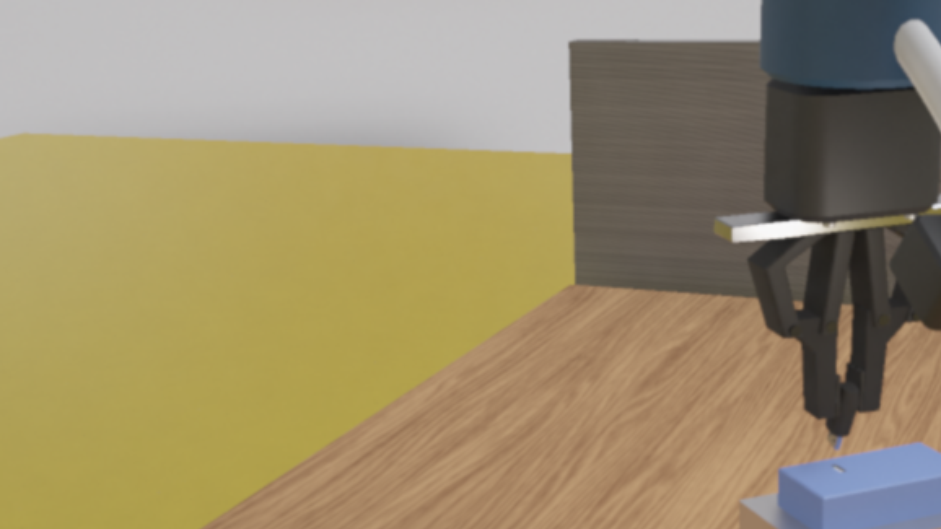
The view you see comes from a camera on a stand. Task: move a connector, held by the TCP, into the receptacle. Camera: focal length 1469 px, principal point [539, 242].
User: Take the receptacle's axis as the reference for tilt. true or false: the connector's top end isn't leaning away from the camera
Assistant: true
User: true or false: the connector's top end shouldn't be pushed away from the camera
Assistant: false
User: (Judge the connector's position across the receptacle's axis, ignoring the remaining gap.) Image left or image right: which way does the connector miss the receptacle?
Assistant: Image left
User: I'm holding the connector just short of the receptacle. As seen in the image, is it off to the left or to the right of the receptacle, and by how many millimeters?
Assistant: To the left, 2.4 mm
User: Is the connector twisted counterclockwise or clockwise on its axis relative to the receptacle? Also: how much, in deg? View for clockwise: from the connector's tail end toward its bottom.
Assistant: Unclear from this view: probably between 8° clockwise and 27° counterclockwise. I'd look again from closer, or from another side.
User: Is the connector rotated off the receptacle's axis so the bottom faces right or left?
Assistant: Left
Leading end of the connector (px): [832, 444]
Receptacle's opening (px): [838, 468]
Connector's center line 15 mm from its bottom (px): [841, 412]
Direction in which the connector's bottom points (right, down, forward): [-0.15, 0.87, 0.46]
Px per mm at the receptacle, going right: 2.6
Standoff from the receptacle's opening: 8.5 mm
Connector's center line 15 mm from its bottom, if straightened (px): [833, 407]
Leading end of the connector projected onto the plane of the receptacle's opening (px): [832, 464]
